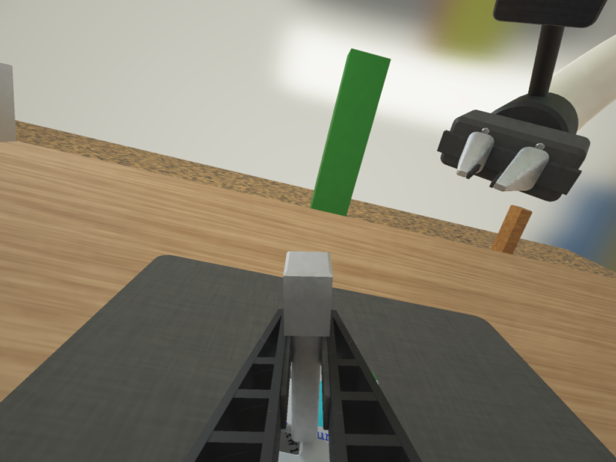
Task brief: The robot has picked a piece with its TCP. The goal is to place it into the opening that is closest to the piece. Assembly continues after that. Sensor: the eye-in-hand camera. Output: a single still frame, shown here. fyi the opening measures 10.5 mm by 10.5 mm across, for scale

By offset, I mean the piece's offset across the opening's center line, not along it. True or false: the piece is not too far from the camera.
False

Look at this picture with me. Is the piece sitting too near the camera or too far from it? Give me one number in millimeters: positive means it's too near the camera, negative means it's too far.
-4 mm

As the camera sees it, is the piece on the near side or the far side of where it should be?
the far side

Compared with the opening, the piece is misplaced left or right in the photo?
Right

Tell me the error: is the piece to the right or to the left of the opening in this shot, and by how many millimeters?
To the right, 5 millimeters

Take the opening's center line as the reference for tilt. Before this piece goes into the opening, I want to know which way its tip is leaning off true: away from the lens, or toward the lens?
Away from the lens

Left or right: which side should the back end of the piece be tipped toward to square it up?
Right
